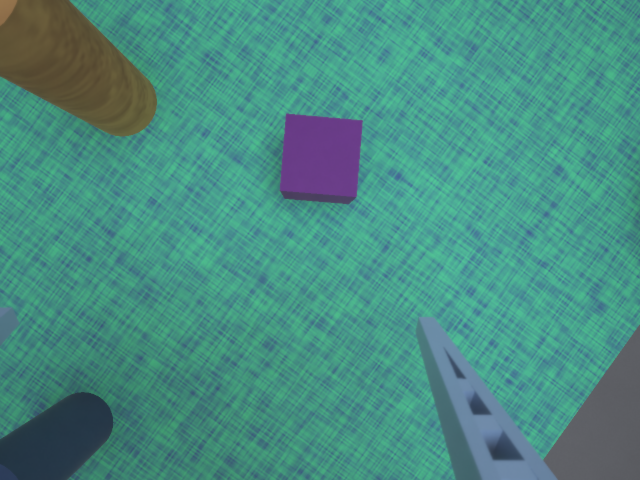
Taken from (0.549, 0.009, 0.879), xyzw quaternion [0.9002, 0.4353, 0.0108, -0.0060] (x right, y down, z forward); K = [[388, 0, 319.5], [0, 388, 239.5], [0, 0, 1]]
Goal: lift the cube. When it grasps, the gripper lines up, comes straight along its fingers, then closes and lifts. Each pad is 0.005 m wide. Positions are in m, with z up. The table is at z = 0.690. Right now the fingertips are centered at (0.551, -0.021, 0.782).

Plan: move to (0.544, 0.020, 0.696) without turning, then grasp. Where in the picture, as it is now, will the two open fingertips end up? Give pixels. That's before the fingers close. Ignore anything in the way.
(215, 213) and (425, 219)

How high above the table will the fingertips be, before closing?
0.006 m

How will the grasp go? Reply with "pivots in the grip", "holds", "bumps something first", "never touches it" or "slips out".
never touches it

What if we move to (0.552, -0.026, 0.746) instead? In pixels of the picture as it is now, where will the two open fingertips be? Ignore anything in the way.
(87, 308) and (379, 314)

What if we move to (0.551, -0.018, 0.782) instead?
(27, 306) and (427, 316)
